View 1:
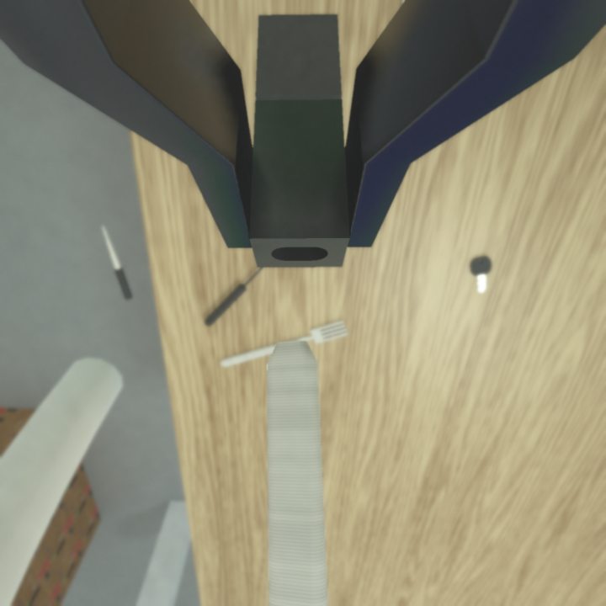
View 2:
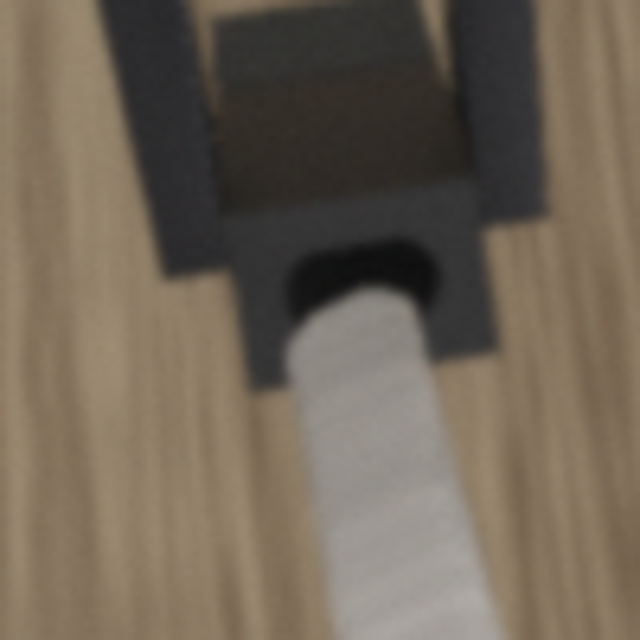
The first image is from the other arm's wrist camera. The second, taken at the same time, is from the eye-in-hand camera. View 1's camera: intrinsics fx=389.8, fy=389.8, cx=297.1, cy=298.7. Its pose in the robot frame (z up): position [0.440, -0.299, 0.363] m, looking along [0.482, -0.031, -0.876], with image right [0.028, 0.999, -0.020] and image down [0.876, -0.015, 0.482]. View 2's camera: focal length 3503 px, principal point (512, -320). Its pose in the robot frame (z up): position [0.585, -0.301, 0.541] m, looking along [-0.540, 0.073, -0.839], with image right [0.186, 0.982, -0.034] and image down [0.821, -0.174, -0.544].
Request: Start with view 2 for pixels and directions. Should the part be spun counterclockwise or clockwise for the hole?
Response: Clockwise

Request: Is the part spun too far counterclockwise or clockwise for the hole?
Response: Counterclockwise

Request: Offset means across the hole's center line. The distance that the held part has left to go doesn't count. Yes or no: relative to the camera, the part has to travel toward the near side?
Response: No

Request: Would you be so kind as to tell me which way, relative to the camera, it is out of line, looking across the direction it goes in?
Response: Toward the camera

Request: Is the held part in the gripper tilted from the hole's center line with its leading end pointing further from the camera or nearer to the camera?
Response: nearer

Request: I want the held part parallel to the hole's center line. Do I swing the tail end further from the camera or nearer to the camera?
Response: nearer

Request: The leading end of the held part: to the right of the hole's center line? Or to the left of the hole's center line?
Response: left

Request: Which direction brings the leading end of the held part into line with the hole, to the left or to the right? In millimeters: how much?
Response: right, 2 mm

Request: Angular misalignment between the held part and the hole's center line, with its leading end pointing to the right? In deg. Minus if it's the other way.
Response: -1
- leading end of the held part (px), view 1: (291, 342)
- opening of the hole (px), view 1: (299, 254)
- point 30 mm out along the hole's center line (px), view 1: (300, 393)
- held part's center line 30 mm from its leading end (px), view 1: (295, 515)
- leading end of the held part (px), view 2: (346, 316)
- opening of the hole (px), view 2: (362, 286)
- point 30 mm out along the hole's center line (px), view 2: (386, 422)
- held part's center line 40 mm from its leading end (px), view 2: (402, 565)
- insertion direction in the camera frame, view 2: [-0.10, -0.15, 0.98]
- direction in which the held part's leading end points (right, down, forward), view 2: [-0.13, -0.21, 0.97]
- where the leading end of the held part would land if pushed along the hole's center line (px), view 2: (332, 229)
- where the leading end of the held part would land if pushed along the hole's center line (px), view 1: (291, 243)

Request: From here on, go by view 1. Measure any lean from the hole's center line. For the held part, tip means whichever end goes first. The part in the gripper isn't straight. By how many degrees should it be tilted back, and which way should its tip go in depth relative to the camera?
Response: 4°, tip away from the camera

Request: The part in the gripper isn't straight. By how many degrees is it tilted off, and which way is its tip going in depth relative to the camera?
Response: 4°, tip toward the camera
